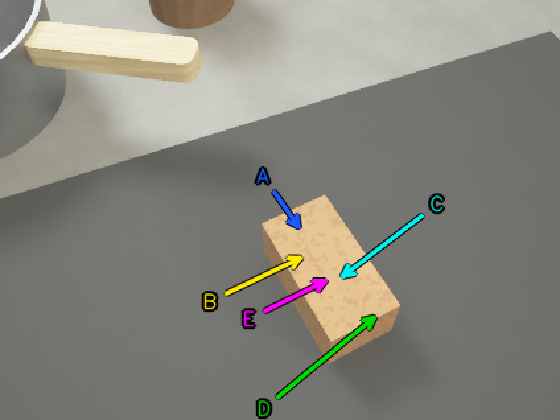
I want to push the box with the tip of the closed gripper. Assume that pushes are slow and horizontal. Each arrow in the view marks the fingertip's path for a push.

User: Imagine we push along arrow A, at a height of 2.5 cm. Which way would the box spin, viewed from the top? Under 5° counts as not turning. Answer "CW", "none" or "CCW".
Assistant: none
